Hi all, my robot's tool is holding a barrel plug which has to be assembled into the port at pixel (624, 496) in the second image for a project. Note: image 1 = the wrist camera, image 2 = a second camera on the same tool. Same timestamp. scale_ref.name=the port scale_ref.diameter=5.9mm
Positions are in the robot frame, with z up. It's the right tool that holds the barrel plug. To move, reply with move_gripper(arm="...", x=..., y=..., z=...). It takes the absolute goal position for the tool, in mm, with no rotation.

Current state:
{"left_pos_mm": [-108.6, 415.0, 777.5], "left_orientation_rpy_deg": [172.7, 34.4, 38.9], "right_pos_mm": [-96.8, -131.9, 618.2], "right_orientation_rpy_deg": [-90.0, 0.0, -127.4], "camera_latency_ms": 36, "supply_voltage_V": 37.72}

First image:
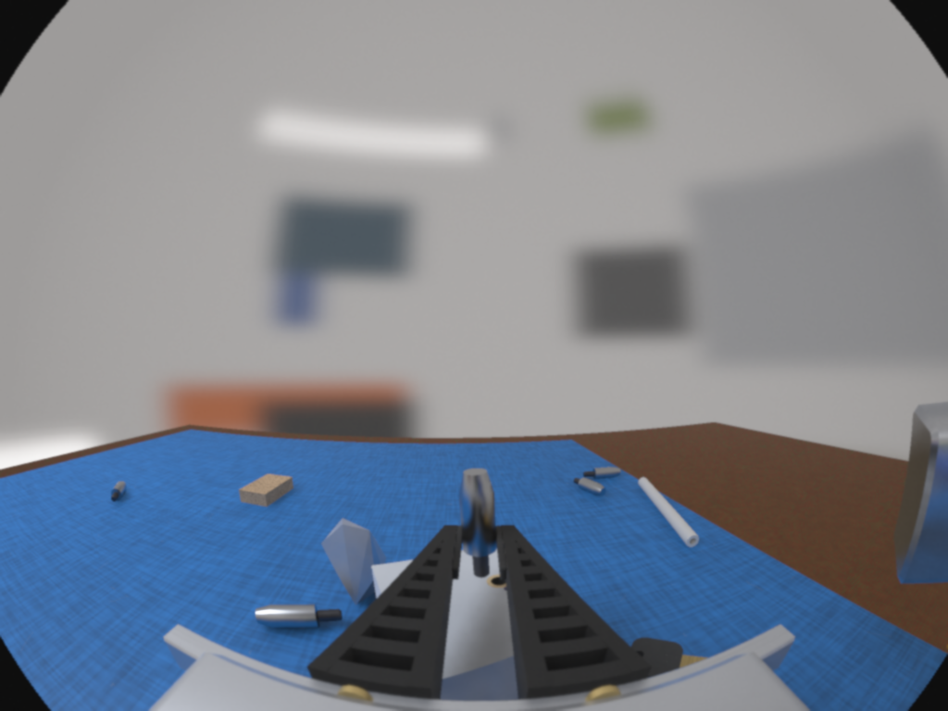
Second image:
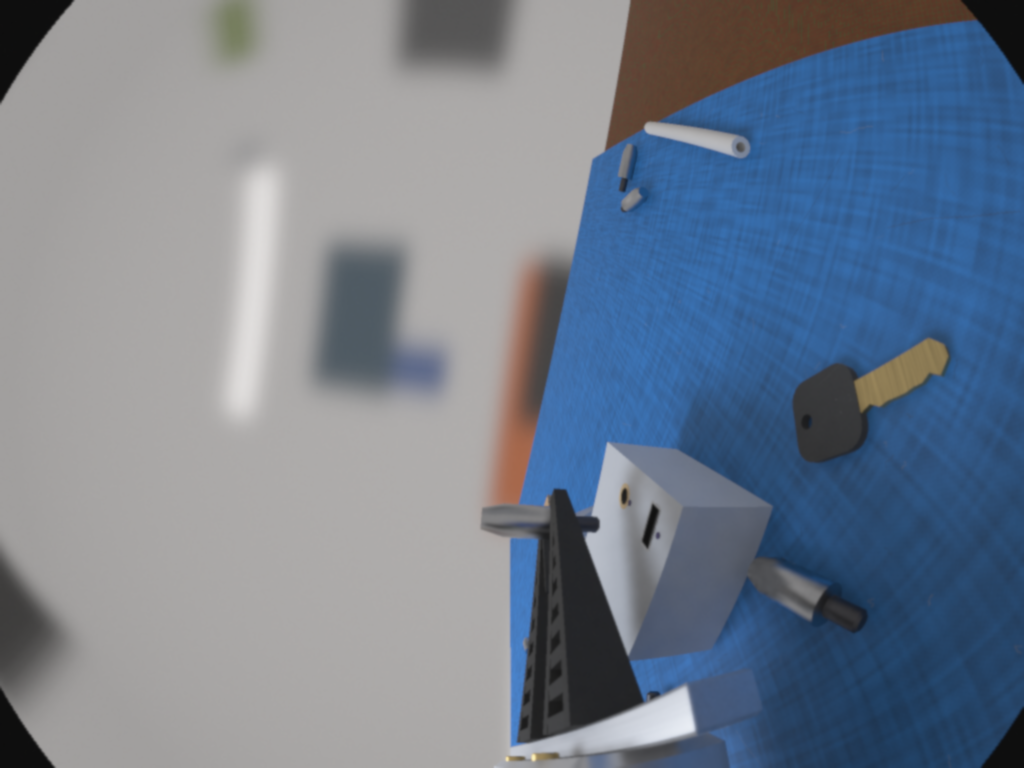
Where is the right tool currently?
[-96.8, -131.9, 618.2]
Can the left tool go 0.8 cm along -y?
move_gripper(arm="left", x=-108.6, y=407.0, z=777.5)
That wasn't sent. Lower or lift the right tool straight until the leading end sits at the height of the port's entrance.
move_gripper(arm="right", x=-96.8, y=-131.9, z=609.6)
